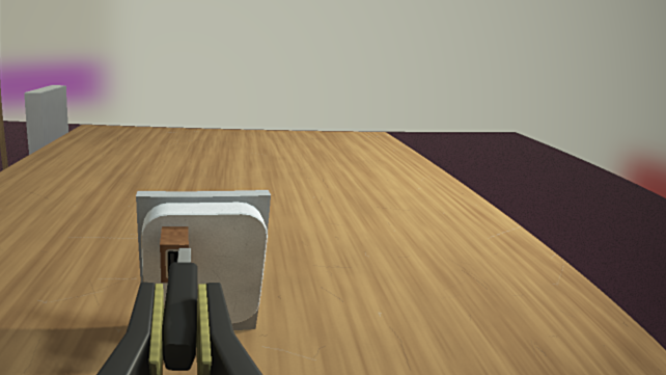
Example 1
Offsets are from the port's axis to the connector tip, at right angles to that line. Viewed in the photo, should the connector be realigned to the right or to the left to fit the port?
Left

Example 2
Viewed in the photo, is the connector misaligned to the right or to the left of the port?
Right

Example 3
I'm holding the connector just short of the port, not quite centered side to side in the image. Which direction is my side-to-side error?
Rightward.

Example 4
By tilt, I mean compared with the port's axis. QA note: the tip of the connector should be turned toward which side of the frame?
Left

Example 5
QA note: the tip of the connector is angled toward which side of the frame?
Right

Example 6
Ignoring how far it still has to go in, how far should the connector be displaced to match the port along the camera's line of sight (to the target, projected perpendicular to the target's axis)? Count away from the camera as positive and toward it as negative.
+4 mm
